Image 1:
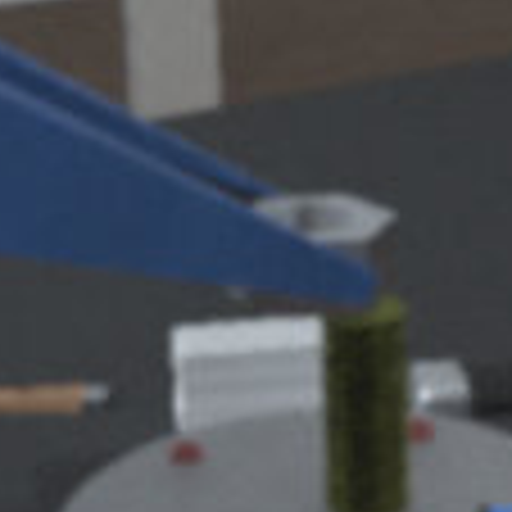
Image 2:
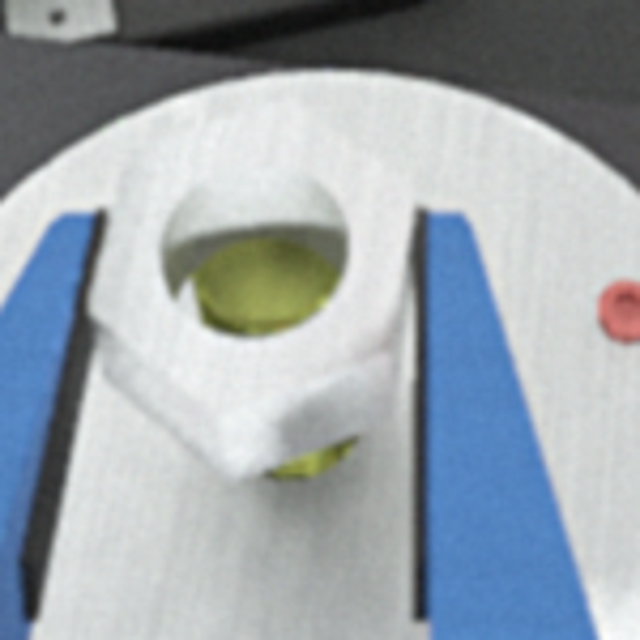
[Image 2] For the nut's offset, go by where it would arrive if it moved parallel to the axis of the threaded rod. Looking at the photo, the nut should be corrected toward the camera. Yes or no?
No
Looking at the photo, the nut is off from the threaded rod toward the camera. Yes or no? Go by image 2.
Yes
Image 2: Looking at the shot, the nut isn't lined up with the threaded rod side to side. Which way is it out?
Left
